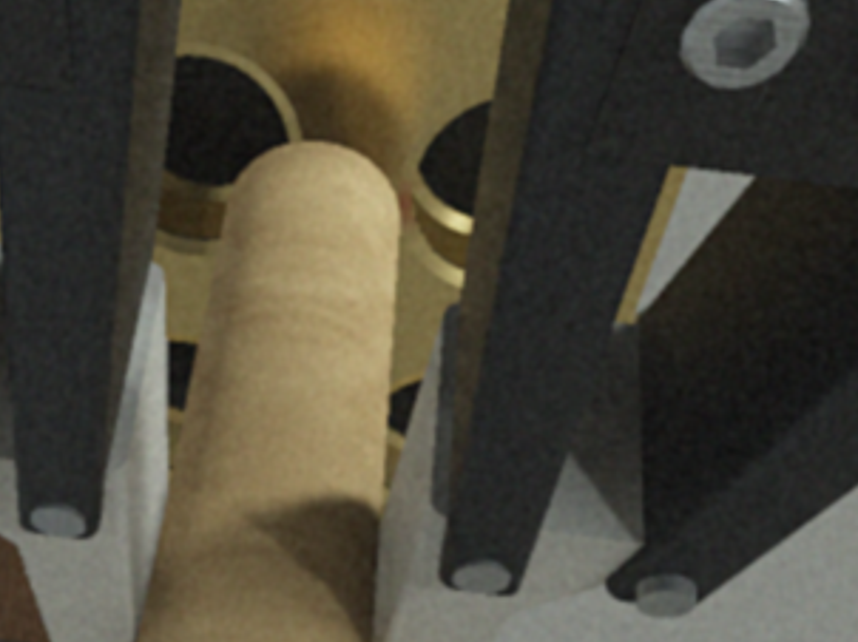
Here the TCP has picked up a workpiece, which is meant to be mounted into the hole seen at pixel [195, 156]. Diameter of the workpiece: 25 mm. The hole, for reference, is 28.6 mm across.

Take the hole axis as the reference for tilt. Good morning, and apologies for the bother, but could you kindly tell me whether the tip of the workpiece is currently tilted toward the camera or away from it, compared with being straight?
Toward
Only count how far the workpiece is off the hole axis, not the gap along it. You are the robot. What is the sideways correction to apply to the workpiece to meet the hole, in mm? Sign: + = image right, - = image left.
-19 mm
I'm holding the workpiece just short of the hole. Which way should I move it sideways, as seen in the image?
Left.
